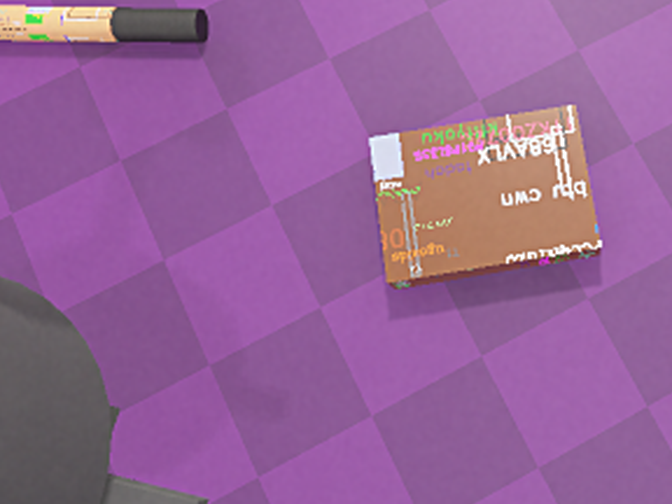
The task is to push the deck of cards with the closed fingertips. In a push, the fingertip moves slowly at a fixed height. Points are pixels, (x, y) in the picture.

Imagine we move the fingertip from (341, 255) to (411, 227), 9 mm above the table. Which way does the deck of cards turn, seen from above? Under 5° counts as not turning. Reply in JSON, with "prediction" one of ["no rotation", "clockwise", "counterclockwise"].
{"prediction": "no rotation"}

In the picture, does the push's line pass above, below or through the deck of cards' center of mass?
Through it

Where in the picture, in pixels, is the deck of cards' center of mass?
(485, 196)

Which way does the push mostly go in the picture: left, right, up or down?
right
